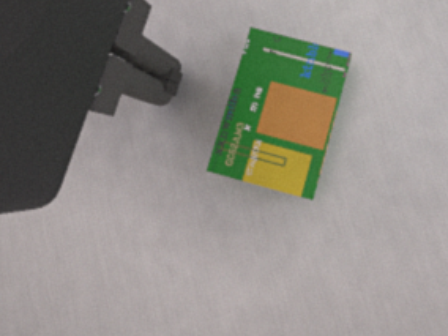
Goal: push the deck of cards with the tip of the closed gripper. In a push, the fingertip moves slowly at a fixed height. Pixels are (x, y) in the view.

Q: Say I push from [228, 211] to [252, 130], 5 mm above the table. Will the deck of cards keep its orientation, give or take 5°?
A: No.
